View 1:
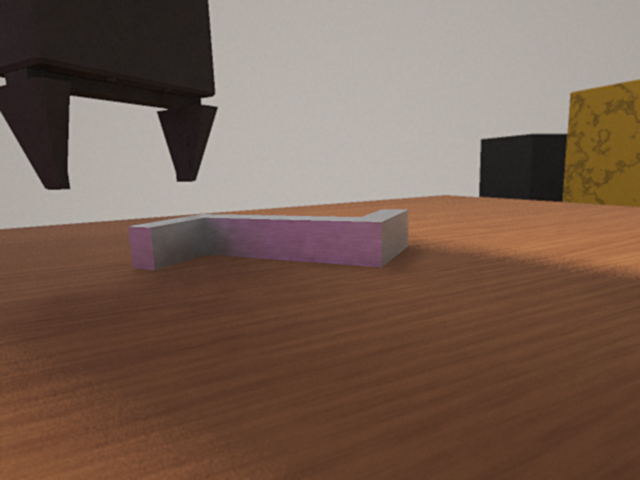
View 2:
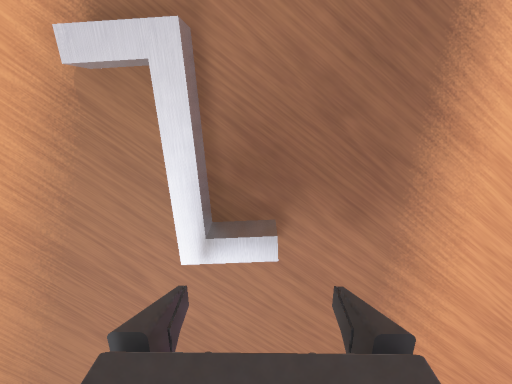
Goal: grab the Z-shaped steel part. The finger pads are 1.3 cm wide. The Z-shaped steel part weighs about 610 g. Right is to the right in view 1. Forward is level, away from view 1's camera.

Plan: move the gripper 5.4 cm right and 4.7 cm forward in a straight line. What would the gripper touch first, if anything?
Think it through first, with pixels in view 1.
Path of the gripper's tip: (131, 185) to (245, 179)
Height above the table: 4.4 cm to 4.4 cm
Nothing is in the way.
Answer: Nothing
